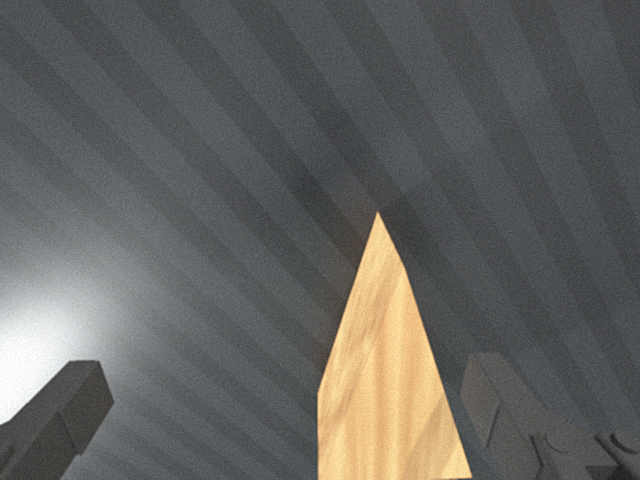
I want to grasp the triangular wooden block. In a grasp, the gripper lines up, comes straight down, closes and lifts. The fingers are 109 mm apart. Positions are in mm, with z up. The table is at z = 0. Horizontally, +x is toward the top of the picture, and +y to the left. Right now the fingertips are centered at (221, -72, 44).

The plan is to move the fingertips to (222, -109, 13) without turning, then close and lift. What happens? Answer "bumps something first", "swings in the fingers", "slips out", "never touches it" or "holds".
holds

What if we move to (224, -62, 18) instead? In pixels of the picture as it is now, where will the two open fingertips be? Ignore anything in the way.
(117, 321) and (411, 316)

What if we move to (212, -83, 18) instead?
(179, 344) and (461, 339)
